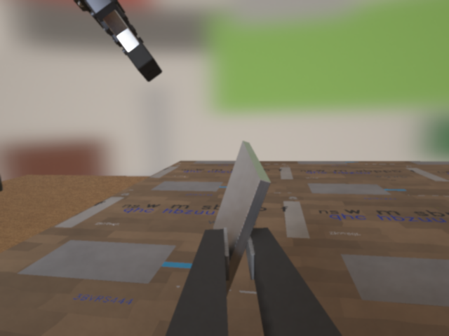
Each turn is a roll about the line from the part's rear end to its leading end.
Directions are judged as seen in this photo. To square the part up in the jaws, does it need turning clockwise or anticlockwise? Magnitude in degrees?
Anticlockwise, 19.0 deg

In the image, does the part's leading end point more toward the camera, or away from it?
Away
